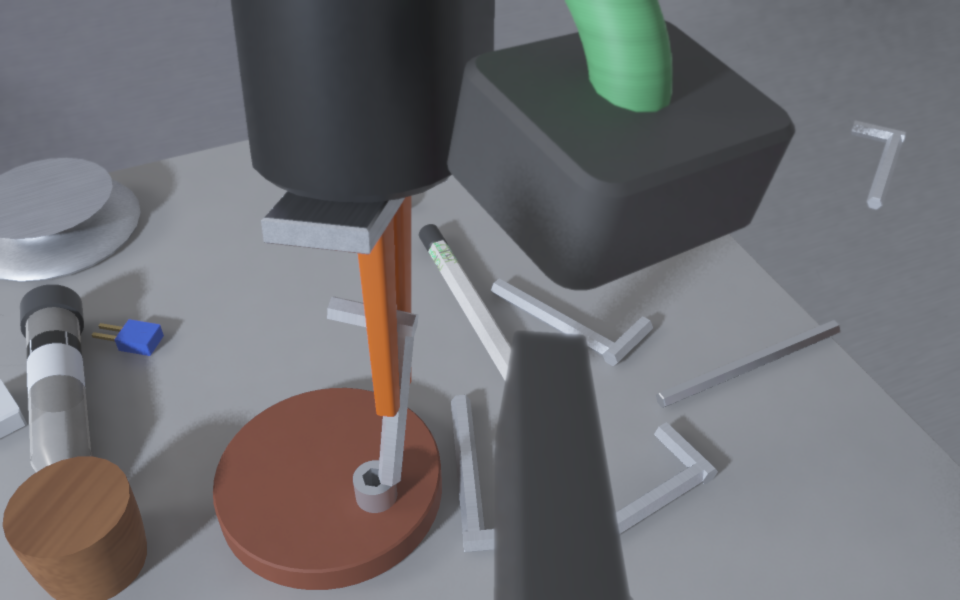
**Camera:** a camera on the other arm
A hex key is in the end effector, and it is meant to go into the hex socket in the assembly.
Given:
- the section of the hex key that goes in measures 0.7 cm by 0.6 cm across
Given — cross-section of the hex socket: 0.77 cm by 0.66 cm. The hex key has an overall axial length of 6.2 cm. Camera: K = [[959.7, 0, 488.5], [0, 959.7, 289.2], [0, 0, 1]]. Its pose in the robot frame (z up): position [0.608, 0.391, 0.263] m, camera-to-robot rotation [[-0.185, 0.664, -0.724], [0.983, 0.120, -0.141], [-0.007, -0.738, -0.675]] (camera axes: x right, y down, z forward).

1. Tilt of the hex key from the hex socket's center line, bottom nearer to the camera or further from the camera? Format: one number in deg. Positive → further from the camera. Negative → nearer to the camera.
-8
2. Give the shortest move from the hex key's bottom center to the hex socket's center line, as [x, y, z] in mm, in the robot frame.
[-1.7, -5.5, 0.0]
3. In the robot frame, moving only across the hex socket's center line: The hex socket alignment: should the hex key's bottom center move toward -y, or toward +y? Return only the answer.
-y
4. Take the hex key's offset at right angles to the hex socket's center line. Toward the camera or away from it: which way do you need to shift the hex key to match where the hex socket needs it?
Away
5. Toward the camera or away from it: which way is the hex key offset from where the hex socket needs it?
Toward
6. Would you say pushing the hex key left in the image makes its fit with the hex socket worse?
No
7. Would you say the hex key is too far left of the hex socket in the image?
No
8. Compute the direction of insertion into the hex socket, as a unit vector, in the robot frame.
[0.00, 0.00, -1.00]
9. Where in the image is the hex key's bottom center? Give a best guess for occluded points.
[389, 479]
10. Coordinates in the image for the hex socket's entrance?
[374, 477]
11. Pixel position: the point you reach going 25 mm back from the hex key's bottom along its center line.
[394, 416]
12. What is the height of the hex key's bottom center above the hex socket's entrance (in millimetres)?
2.7
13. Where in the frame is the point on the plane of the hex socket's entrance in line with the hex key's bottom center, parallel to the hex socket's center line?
[389, 484]
